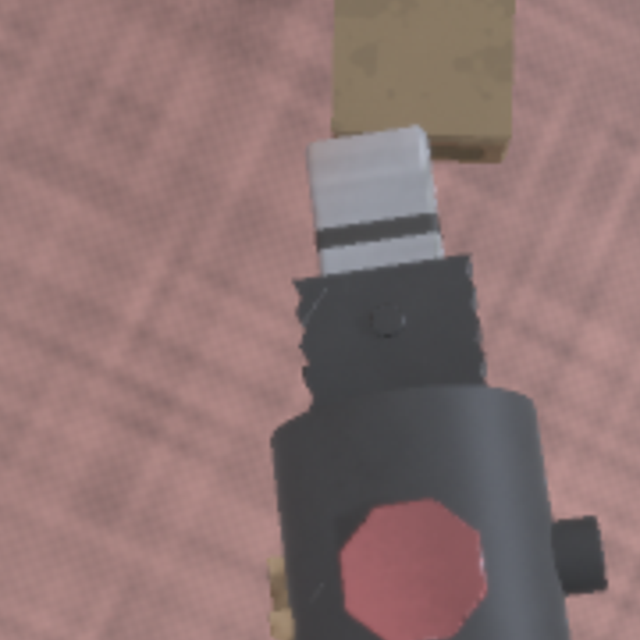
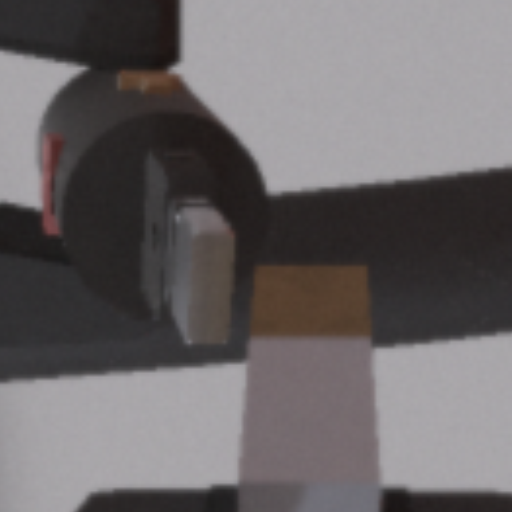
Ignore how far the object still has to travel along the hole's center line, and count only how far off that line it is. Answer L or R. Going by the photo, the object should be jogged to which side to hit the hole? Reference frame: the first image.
R

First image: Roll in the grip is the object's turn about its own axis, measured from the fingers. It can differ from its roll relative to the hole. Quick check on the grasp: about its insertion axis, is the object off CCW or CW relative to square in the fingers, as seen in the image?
CCW

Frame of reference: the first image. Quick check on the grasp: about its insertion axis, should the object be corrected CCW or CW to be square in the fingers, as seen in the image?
CW

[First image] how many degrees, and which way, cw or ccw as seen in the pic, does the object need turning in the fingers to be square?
4.3° cw

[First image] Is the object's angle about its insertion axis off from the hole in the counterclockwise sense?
Yes.

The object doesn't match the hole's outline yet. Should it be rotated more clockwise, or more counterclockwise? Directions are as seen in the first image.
It should be rotated more clockwise.

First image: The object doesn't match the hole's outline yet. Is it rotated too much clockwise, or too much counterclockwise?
It's rotated too much counterclockwise.

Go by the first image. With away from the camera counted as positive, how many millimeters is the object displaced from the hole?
-6 mm

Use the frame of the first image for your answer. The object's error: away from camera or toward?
Toward the camera.

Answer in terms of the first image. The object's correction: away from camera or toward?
Away from the camera.

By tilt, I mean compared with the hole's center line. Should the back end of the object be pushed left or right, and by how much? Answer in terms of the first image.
Left, 8.4°

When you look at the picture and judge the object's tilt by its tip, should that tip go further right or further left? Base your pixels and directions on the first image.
The tip should go further right.

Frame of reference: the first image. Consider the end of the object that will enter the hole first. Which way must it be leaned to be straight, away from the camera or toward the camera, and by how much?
Toward the camera, 14.2°

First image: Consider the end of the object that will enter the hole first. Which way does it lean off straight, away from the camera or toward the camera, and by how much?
Away from the camera, 14.2°

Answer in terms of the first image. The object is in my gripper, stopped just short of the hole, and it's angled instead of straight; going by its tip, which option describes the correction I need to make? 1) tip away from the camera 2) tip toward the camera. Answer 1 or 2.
2
